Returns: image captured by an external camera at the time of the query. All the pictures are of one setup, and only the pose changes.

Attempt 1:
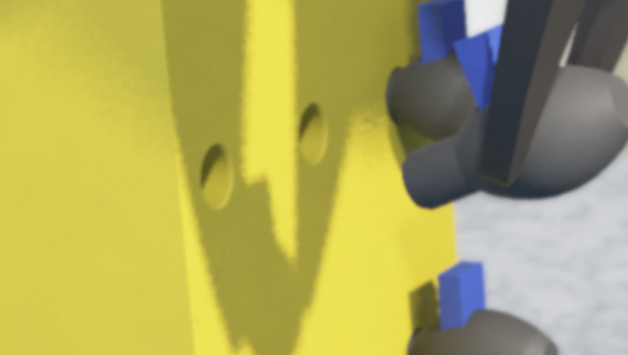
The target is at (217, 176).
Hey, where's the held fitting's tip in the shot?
(416, 183)
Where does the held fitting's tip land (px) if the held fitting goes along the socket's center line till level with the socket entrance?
(198, 178)

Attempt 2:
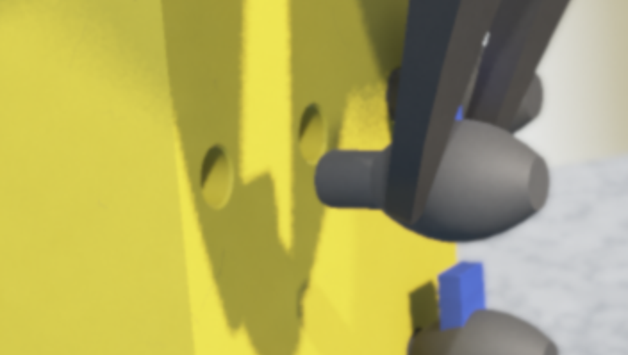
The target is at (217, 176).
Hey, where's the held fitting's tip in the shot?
(326, 178)
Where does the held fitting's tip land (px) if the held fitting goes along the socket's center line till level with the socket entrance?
(217, 176)

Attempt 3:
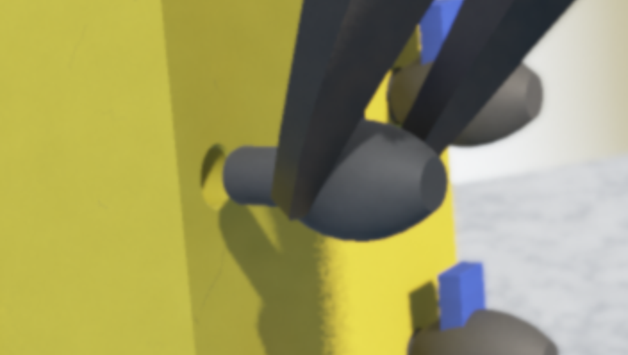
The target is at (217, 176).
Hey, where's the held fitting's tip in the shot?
(236, 175)
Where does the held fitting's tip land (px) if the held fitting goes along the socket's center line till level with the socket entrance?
(199, 174)

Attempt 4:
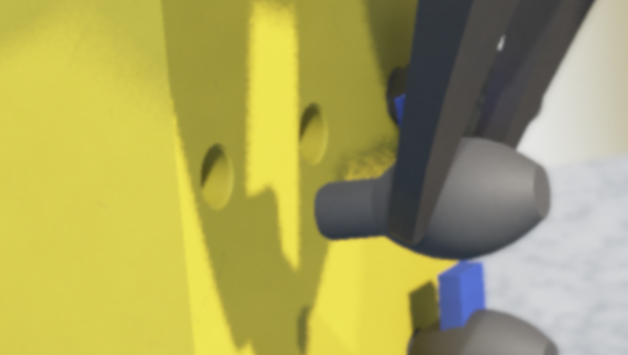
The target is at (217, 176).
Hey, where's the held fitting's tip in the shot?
(324, 212)
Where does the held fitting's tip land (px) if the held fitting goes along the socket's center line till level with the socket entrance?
(217, 209)

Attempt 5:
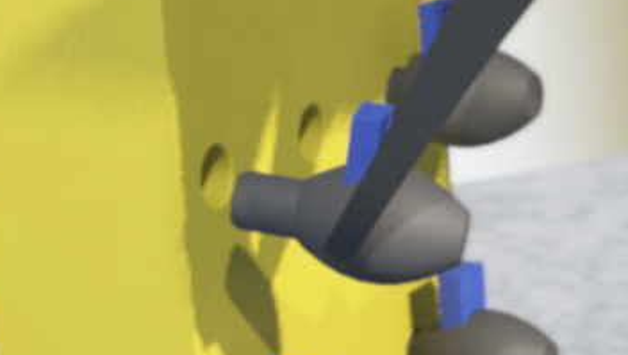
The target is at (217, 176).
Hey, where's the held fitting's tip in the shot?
(236, 198)
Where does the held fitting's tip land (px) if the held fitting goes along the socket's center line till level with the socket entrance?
(180, 197)

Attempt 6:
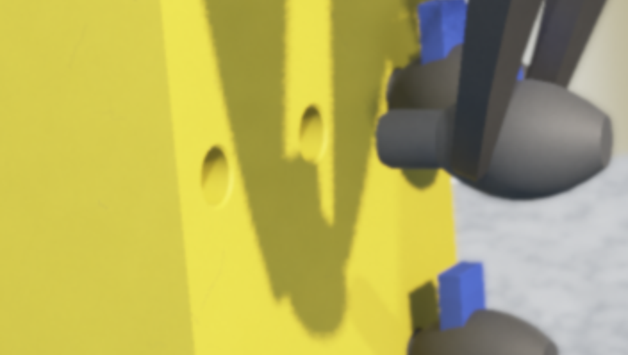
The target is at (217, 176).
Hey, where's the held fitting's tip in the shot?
(383, 139)
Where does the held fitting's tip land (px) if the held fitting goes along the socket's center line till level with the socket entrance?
(245, 137)

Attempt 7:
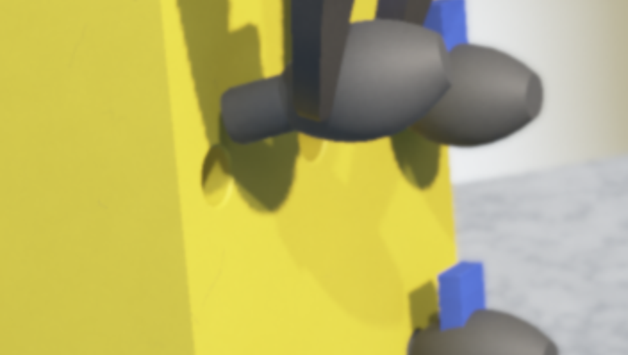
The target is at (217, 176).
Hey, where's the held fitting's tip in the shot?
(229, 118)
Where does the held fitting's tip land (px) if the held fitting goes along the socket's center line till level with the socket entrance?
(212, 118)
